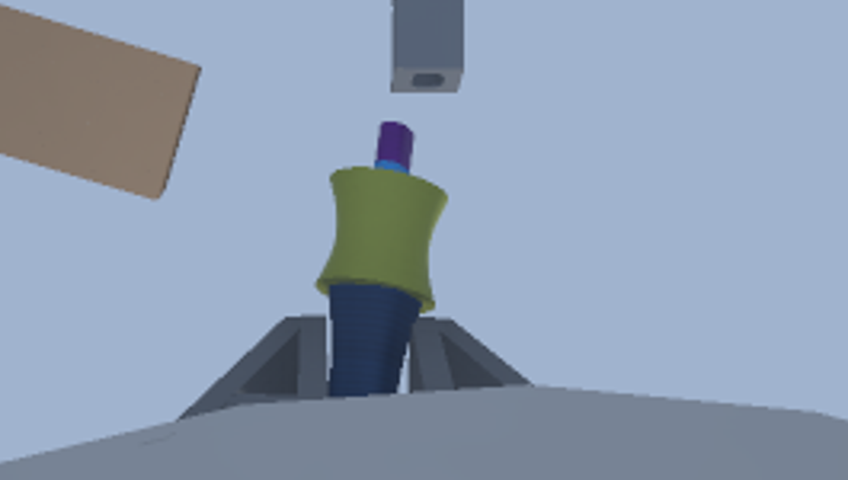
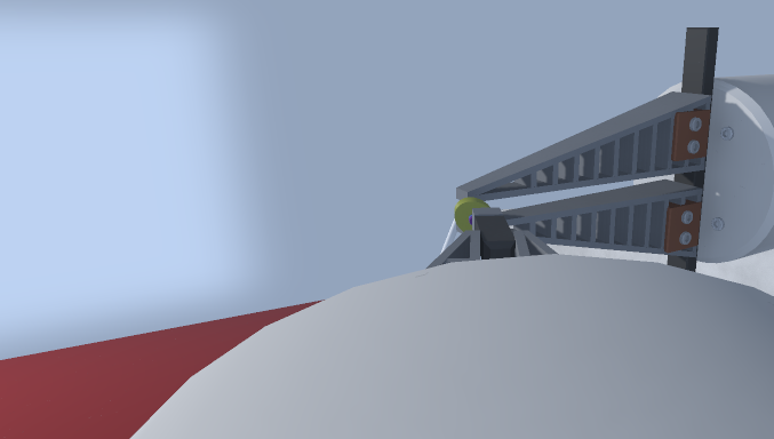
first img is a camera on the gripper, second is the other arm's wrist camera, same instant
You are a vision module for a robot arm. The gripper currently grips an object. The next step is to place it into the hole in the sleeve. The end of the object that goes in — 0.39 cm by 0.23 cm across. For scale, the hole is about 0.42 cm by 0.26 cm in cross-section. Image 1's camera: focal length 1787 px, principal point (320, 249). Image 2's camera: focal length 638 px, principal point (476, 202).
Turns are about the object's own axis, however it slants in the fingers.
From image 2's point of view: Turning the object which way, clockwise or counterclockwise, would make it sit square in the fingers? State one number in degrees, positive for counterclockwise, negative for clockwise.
+26.5

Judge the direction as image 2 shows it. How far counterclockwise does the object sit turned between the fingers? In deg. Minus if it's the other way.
-26.5

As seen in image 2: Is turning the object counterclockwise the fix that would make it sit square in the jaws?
Yes
